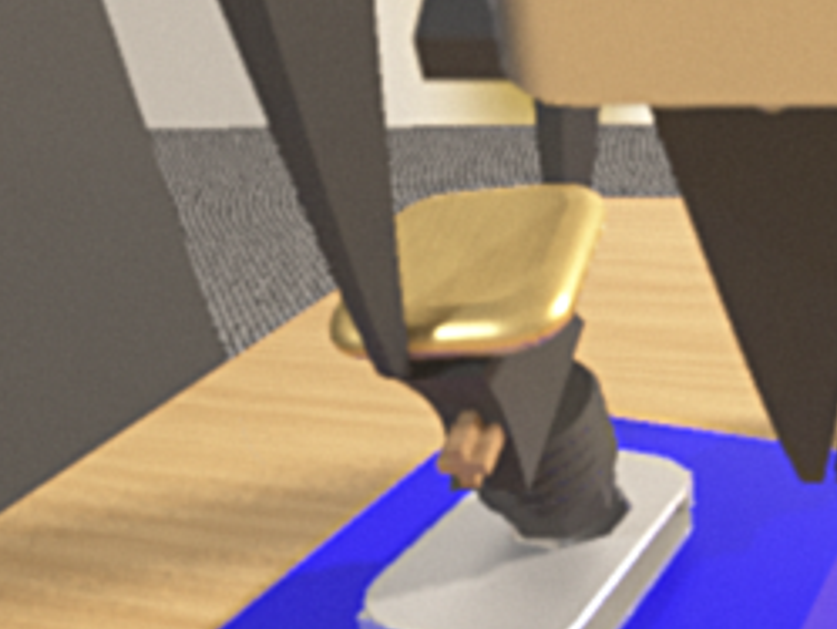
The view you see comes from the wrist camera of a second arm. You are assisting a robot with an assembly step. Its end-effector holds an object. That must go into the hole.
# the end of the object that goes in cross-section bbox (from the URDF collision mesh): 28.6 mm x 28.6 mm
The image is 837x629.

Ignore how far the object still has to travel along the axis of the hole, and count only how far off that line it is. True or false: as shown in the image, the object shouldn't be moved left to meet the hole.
True
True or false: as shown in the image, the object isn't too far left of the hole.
False
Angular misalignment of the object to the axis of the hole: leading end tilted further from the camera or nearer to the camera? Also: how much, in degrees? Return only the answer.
11.2° further
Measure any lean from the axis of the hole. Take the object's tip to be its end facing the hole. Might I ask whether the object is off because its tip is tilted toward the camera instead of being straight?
No
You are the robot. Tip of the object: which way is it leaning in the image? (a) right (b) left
a
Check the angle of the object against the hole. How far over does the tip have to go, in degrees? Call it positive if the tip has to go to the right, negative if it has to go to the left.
-8.2°
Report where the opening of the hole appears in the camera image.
(567, 510)
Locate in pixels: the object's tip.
(559, 498)
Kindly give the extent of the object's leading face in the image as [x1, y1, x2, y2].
[505, 460, 614, 539]
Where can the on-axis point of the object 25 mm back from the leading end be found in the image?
(532, 425)
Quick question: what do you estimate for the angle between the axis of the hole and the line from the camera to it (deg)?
57.1
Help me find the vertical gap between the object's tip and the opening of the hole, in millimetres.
5.1
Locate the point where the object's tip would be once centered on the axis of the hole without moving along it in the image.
(564, 493)
